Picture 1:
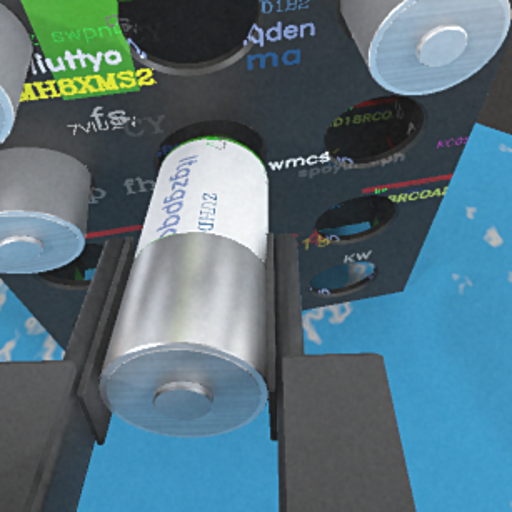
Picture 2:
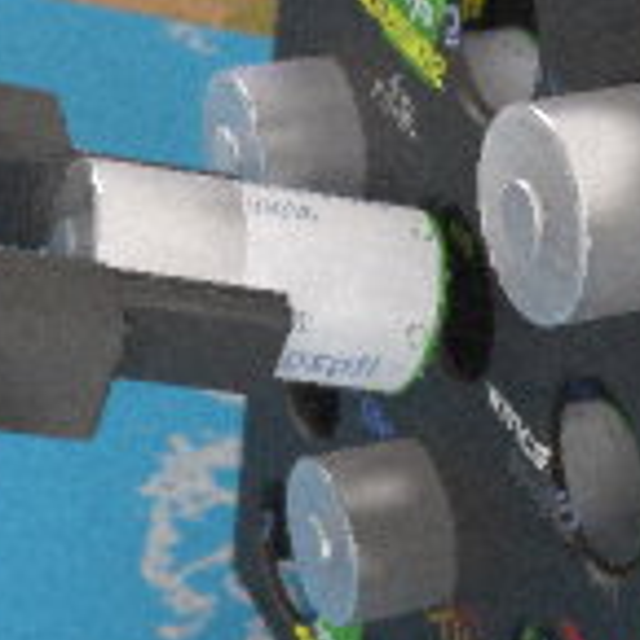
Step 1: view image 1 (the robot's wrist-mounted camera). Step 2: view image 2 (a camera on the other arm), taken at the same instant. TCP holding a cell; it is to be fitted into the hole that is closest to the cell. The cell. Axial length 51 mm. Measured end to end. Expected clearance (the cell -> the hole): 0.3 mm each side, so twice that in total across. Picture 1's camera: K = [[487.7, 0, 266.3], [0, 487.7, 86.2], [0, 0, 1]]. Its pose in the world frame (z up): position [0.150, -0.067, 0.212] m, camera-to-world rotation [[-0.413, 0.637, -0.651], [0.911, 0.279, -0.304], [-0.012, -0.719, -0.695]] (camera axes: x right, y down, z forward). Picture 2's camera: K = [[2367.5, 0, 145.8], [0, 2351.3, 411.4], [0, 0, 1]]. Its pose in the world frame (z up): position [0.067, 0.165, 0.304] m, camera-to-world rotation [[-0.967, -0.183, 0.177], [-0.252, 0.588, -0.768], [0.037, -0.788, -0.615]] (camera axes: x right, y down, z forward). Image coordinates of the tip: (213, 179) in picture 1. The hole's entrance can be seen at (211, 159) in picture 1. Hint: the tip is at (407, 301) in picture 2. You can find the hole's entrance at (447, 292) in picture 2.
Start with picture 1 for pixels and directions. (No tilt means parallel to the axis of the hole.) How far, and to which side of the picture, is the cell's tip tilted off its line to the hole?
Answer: 10° to the right
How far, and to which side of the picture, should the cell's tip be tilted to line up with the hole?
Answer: 10° to the left
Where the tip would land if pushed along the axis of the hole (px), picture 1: (211, 159)
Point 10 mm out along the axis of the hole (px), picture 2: (382, 304)
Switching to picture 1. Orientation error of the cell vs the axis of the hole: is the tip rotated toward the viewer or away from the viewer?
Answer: Away
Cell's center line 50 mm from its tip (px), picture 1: (183, 396)
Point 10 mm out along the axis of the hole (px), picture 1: (215, 192)
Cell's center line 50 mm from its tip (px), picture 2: (66, 252)
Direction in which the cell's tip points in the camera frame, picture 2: [0.94, 0.12, 0.31]
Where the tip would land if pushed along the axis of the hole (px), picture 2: (447, 294)
